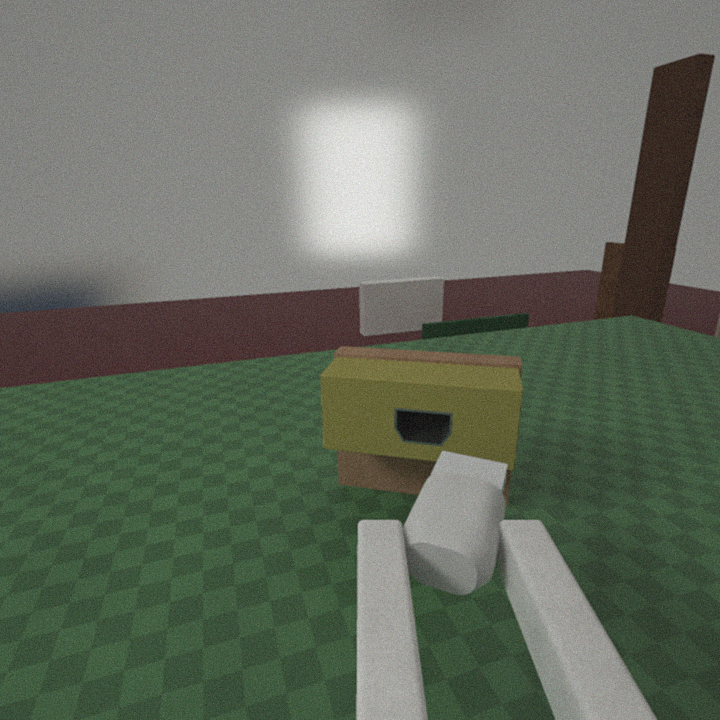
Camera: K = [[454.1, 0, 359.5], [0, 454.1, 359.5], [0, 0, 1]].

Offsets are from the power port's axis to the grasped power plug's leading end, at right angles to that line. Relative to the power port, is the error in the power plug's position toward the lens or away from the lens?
Toward the lens
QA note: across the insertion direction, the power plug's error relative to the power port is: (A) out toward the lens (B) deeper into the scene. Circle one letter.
A
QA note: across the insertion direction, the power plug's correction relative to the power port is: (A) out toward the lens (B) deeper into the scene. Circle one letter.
B
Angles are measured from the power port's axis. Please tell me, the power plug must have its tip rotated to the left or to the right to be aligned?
To the left.
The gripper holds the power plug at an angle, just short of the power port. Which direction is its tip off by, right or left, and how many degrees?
Right, 9 degrees
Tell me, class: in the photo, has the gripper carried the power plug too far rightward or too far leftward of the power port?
It has carried it too far rightward.
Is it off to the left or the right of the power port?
right
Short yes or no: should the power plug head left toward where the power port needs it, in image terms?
Yes
